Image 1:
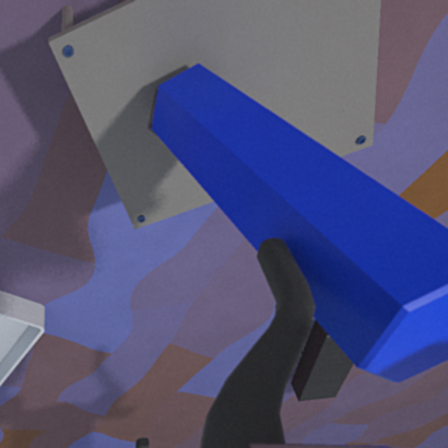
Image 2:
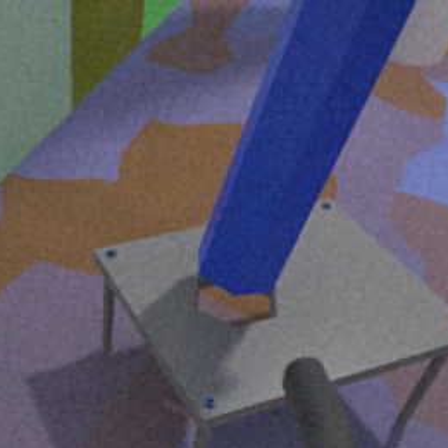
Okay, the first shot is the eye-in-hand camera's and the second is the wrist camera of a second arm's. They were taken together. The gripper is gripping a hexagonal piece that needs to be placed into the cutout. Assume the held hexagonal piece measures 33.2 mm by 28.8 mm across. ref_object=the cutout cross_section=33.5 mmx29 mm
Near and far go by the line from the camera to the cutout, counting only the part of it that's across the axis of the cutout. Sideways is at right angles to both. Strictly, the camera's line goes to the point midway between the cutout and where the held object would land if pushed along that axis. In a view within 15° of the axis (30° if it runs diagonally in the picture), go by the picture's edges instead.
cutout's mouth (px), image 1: (187, 112)
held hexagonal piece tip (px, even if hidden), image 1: (188, 107)
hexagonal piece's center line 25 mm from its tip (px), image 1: (215, 131)
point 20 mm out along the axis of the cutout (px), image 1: (198, 134)
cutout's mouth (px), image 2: (236, 296)
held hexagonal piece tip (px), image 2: (233, 272)
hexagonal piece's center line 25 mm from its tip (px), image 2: (258, 214)
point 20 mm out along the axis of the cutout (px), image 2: (247, 254)
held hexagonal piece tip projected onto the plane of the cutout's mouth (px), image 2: (229, 287)
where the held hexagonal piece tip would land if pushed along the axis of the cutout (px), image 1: (184, 99)

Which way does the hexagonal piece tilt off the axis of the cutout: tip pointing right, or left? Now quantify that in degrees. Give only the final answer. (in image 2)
9 degrees left

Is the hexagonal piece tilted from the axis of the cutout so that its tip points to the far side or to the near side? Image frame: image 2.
near side

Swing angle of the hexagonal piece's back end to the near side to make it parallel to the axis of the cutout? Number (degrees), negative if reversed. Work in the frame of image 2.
7

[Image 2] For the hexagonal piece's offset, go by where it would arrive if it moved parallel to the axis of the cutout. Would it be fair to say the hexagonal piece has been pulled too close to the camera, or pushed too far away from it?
pushed
